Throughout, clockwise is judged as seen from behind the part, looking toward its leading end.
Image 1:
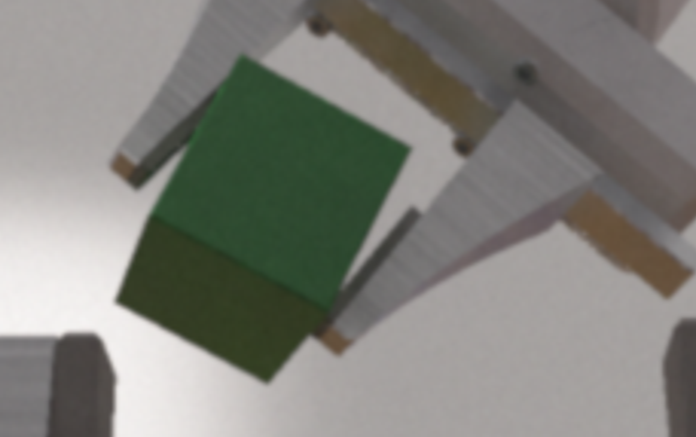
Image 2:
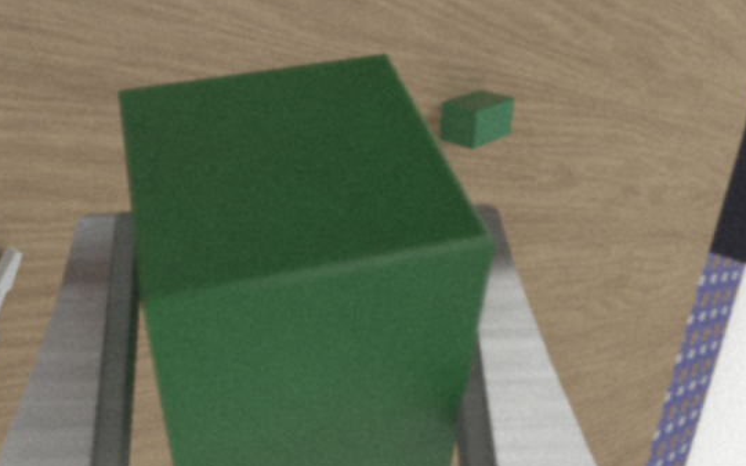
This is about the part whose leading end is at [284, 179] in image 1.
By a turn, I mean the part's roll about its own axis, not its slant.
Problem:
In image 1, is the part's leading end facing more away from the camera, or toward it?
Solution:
toward
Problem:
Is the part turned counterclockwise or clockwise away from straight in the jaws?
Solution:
clockwise
